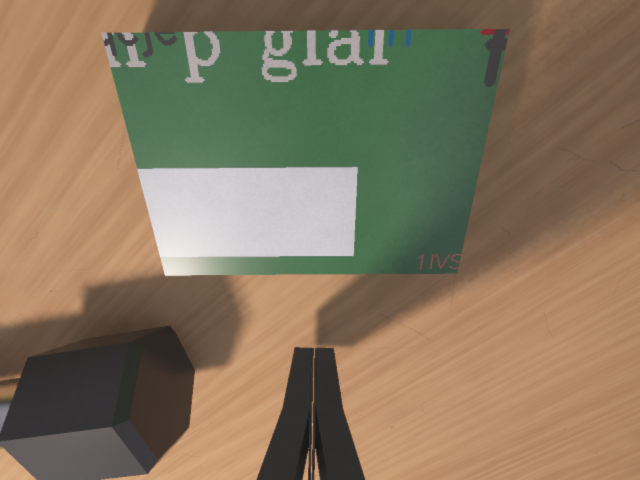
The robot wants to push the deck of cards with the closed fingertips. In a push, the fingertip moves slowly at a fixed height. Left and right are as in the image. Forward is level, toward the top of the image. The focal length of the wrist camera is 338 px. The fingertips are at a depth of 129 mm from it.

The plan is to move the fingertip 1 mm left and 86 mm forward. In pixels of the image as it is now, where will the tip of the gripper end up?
(306, 132)

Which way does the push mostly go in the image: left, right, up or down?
up

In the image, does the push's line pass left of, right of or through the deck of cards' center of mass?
Through it

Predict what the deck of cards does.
It slides along with almost no turn.

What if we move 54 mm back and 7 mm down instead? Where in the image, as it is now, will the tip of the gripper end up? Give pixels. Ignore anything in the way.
(315, 435)

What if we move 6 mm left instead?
(298, 366)
